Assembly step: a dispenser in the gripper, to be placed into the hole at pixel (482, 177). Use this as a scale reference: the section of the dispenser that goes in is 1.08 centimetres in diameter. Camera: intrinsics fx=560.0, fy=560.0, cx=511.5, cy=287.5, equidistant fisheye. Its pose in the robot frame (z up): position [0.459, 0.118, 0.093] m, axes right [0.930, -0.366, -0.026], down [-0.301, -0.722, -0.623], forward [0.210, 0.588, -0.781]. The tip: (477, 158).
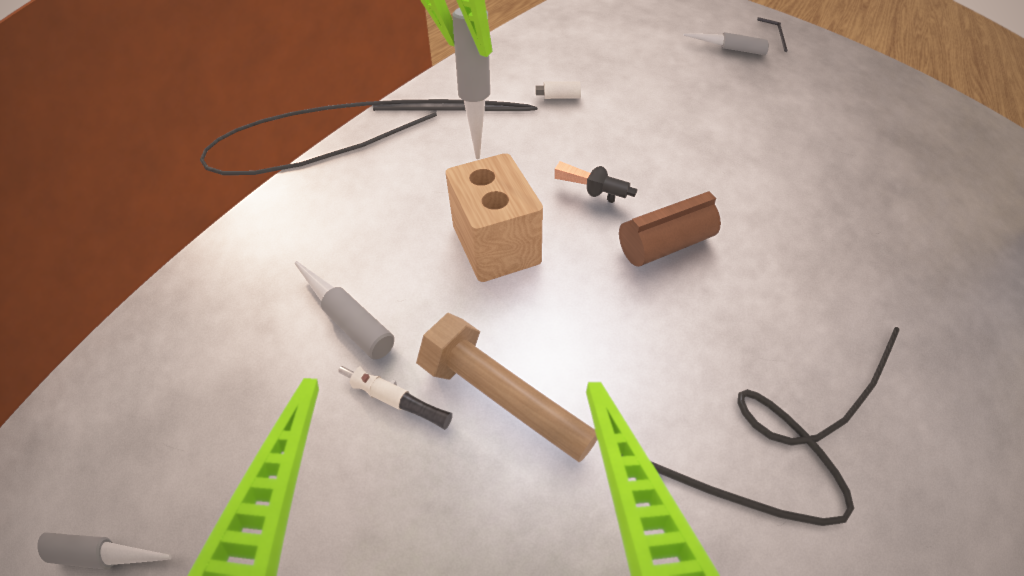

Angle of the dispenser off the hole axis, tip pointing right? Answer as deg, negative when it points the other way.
-1

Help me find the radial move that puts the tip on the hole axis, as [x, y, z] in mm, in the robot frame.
[-0.6, -7.2, 0.0]

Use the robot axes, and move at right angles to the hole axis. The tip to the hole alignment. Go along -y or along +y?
-y

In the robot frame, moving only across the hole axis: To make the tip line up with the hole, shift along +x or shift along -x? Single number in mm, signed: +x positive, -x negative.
-1

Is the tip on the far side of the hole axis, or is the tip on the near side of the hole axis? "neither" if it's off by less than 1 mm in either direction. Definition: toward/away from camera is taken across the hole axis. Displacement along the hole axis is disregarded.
Far side

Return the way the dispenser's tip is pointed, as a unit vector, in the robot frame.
[-0.04, -0.04, -1.00]

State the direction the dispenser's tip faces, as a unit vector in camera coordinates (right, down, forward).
[0.01, 0.66, 0.75]

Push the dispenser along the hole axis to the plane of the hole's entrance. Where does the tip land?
(478, 168)

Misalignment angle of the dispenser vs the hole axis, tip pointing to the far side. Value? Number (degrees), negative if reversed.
-3

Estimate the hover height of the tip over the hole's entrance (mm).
7 mm

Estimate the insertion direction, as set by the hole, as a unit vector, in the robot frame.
[0.00, 0.00, -1.00]

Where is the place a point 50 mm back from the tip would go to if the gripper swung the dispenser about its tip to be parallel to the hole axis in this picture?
(470, 73)

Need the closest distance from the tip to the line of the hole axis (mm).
7 mm
